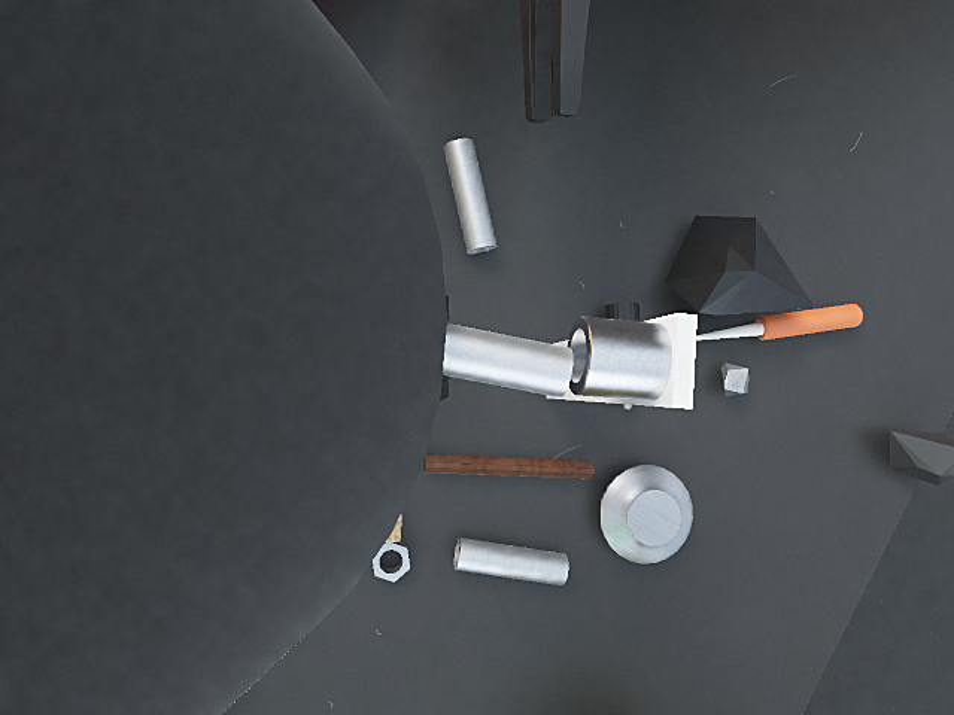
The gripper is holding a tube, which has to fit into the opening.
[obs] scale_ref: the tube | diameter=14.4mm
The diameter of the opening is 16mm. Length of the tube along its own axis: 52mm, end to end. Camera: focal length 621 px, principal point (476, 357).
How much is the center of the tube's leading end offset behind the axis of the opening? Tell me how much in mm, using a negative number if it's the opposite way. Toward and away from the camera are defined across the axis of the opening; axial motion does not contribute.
-4
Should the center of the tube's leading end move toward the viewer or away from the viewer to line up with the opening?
away
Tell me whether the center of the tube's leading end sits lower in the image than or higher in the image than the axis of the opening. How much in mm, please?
lower, 5 mm
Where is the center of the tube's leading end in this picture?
(564, 372)
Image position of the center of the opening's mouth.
(577, 355)
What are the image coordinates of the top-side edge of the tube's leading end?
(569, 347)
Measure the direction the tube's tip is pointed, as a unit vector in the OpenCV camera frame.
[0.97, 0.19, 0.11]
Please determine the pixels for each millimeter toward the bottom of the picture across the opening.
3.4
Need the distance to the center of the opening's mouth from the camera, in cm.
18.4 cm
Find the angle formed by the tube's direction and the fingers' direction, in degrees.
72°
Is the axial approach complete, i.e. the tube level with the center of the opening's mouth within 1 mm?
no
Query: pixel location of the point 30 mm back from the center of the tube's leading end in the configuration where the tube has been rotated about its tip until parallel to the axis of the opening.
(460, 364)
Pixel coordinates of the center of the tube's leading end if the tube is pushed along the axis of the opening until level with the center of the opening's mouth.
(579, 373)
